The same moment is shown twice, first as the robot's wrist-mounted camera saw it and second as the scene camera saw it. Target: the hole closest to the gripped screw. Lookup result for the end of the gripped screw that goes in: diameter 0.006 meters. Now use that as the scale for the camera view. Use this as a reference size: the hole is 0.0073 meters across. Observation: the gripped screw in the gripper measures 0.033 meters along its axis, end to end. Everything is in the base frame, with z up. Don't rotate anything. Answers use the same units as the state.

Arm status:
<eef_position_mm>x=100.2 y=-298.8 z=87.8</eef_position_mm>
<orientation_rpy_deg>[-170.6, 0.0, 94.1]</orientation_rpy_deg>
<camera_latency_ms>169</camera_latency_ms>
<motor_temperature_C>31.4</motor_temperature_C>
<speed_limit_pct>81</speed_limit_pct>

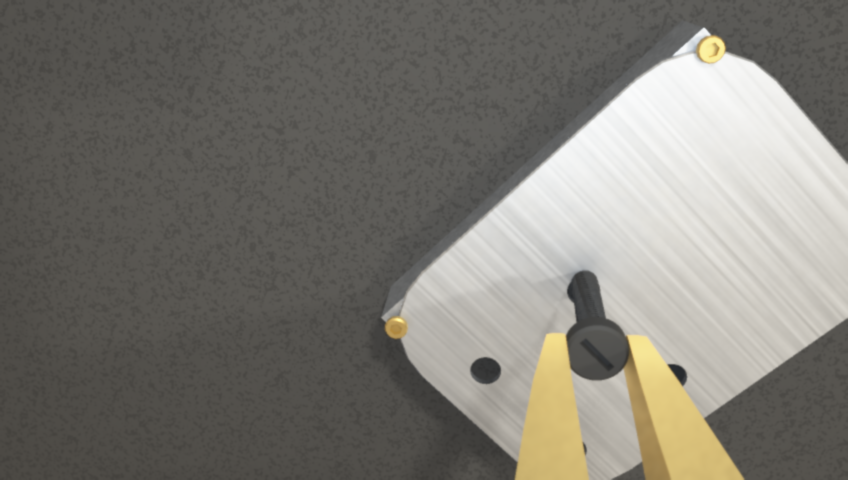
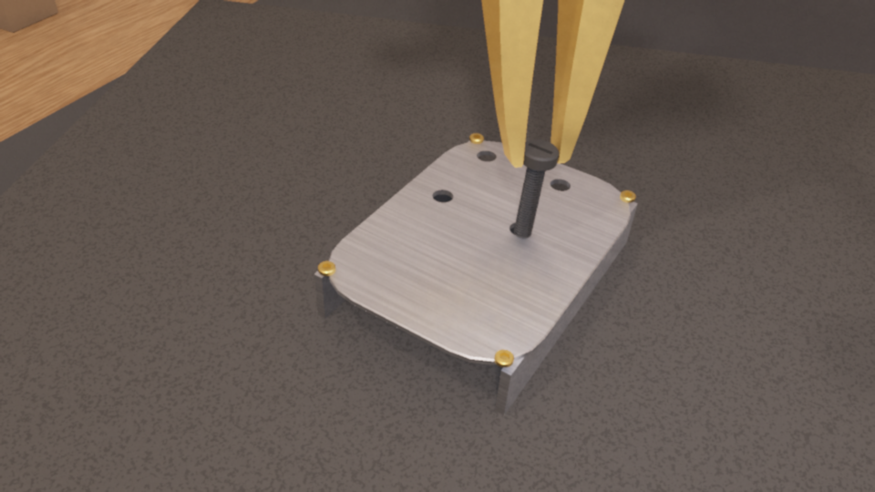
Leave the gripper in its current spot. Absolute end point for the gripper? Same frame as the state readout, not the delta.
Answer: x=100.2 y=-298.8 z=87.8
